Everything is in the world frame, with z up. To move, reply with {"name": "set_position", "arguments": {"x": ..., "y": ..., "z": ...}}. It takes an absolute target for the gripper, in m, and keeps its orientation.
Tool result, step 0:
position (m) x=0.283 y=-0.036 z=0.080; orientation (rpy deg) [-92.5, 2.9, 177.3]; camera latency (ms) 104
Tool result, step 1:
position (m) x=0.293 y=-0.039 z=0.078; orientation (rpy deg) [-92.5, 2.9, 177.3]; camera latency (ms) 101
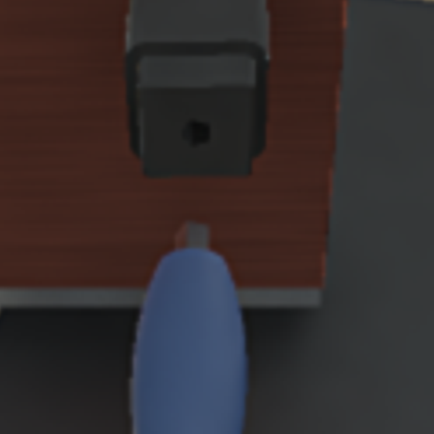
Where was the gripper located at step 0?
x=0.283 y=-0.036 z=0.080
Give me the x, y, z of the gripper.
x=0.293 y=-0.039 z=0.078
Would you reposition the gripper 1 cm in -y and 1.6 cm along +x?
{"name": "set_position", "arguments": {"x": 0.309, "y": -0.049, "z": 0.078}}
